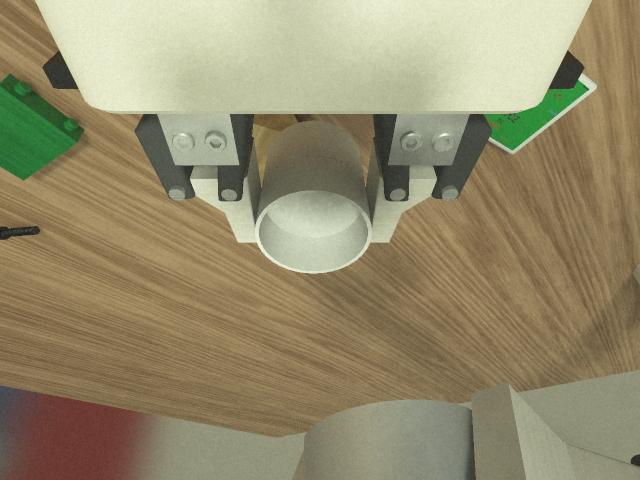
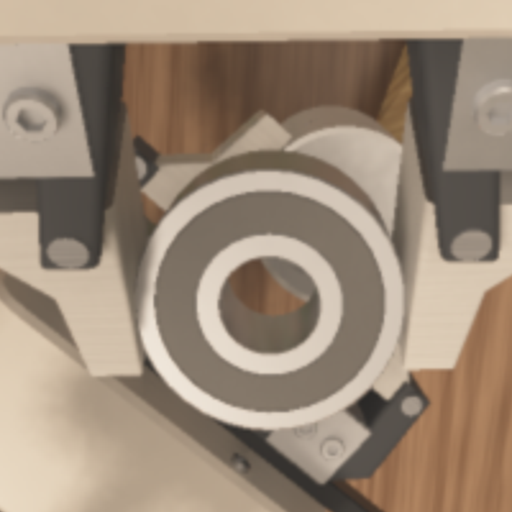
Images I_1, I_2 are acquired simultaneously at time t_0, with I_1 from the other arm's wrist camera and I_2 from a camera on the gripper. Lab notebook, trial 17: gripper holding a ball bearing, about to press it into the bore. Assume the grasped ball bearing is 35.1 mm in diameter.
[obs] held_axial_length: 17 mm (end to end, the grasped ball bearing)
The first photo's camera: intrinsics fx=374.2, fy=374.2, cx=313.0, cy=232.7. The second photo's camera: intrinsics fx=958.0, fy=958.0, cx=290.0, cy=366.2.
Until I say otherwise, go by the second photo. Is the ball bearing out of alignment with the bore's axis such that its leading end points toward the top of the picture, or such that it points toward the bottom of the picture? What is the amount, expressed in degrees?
0°
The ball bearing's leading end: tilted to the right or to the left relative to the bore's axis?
Right
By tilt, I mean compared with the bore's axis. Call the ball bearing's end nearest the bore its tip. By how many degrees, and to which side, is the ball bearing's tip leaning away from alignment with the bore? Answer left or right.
3 degrees, right
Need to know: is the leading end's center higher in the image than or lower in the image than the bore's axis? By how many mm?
Higher, 5.9 mm
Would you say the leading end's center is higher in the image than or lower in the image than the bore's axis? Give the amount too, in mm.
Higher, 5.9 mm
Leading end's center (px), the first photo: (392,437)
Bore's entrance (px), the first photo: (313,236)
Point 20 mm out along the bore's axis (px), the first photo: (313,284)
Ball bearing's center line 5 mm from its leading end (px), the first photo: (397,465)
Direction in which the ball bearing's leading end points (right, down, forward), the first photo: [-0.03, -0.68, 0.73]
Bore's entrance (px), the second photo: (343,220)
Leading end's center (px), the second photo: (273,271)
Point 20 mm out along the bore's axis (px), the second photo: (352,242)
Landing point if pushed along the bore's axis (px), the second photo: (267,192)
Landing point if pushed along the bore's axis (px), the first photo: (363,222)
